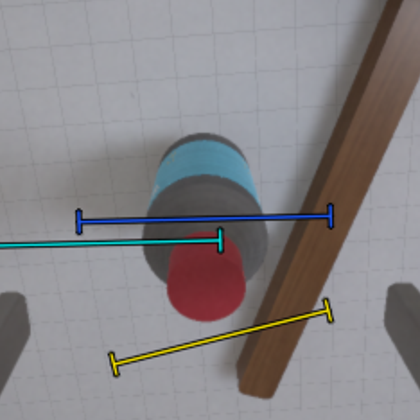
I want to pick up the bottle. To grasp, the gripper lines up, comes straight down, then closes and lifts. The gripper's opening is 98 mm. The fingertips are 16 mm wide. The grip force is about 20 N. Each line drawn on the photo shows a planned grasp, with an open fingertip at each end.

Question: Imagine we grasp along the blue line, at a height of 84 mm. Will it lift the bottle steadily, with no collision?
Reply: No
